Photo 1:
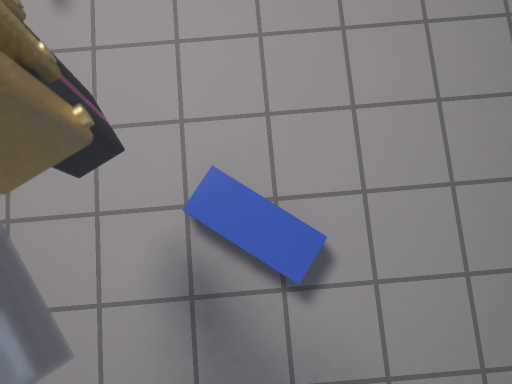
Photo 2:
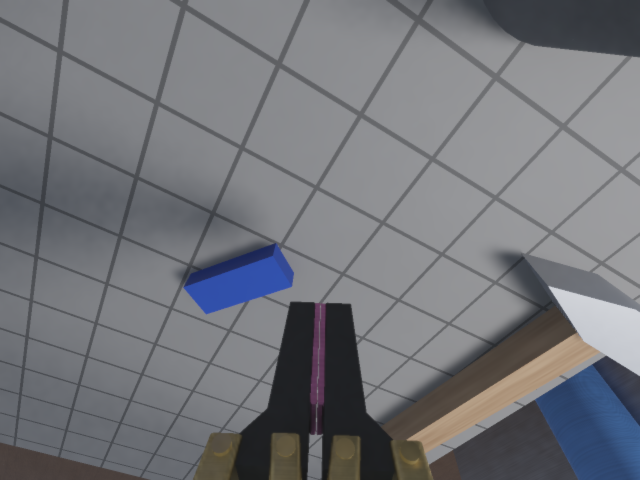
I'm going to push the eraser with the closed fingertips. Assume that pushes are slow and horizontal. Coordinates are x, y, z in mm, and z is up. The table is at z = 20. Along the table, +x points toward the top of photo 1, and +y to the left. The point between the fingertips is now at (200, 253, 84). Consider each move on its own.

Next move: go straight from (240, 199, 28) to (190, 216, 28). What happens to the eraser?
It slides, and turns counterclockwise by about 30° (seen from above).

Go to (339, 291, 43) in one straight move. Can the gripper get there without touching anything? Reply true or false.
false

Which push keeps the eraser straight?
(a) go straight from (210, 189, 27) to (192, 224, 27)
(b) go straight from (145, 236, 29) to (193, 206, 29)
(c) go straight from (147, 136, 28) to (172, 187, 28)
(c)
